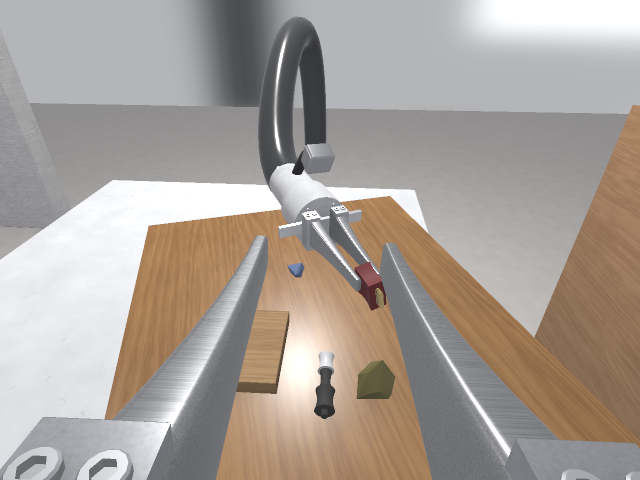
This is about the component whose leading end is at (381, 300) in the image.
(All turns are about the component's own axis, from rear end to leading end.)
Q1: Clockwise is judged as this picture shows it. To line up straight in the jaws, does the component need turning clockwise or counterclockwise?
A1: clockwise
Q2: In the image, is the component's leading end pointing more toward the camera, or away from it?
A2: toward
